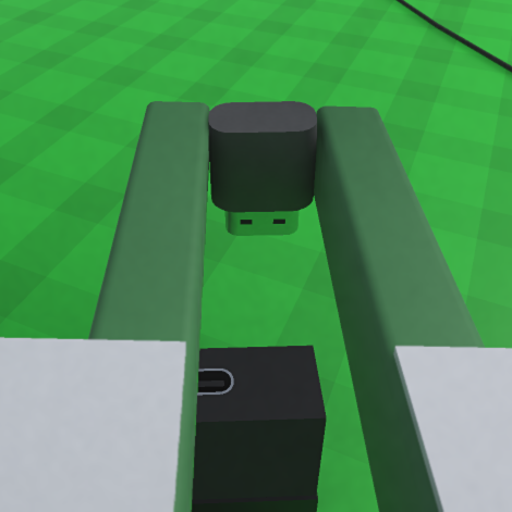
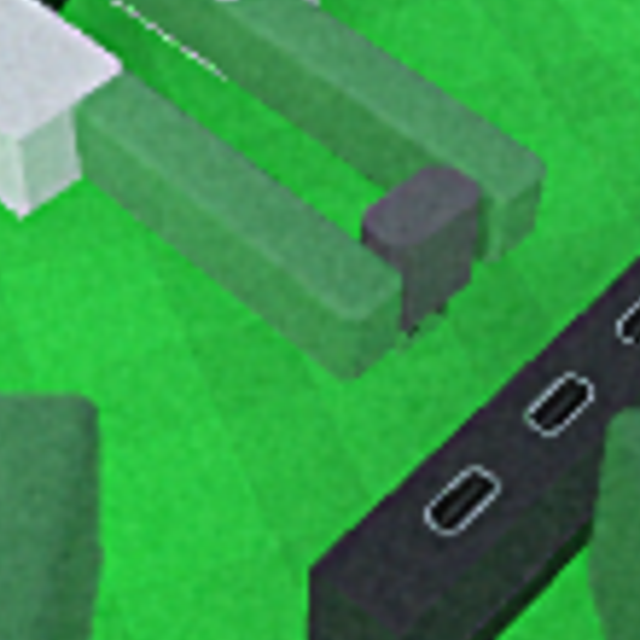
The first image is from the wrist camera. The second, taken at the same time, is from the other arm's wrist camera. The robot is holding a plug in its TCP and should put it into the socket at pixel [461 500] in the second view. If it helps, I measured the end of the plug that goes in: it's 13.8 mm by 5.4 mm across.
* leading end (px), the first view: (261, 226)
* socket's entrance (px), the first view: (201, 381)
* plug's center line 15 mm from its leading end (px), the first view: (262, 163)
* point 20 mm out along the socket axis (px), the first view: (199, 323)
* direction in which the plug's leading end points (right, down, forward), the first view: [0.02, 0.84, 0.54]
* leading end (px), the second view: (411, 327)
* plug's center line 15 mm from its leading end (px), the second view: (417, 255)
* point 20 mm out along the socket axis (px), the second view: (474, 434)
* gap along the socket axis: 53 mm
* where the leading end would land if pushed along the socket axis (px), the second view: (388, 522)
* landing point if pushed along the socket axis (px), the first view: (254, 404)
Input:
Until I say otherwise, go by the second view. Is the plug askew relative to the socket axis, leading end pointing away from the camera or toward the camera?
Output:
toward
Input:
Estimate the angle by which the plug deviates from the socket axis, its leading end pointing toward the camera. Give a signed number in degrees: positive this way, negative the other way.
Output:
2.6
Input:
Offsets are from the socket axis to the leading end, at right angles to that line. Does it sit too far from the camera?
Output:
No.
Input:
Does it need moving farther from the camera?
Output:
Yes.
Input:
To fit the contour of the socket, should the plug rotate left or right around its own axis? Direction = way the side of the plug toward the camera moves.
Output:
right
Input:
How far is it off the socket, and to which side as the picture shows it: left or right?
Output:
12 mm to the left
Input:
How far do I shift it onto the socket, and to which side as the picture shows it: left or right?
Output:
12 mm to the right
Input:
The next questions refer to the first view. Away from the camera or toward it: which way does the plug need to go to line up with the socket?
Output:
away
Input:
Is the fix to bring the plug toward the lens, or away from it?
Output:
Away from the lens, 6 mm.
